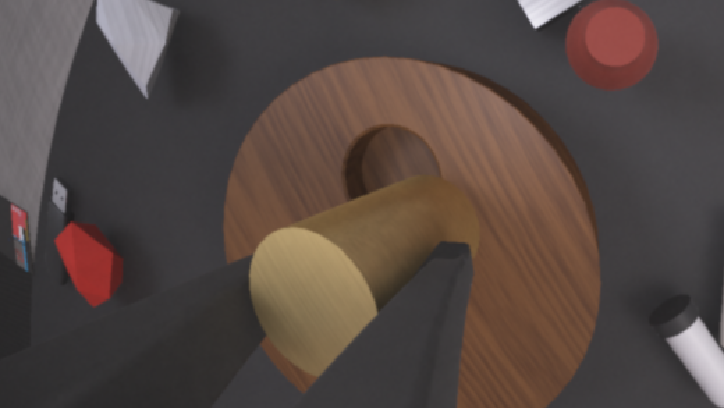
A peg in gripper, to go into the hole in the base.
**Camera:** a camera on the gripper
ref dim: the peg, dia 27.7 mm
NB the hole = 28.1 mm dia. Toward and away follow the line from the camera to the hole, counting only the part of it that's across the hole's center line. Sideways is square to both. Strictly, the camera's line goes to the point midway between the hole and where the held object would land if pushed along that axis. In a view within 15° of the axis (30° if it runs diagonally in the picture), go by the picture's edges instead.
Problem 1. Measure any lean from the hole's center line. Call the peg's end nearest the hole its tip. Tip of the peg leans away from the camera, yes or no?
No

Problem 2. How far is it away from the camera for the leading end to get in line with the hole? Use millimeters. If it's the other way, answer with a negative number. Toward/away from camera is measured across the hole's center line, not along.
3.8

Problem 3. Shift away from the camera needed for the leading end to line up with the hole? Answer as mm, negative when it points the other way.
3.8

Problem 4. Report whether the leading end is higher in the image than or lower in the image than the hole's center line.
lower

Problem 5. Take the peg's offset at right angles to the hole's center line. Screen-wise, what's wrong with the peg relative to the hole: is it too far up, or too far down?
It's too far down on the screen.
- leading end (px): (429, 228)
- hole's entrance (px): (390, 179)
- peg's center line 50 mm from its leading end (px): (325, 296)
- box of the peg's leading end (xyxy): [383, 175, 479, 278]
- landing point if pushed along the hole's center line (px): (433, 224)
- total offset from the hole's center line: 16.6 mm
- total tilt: 6 degrees
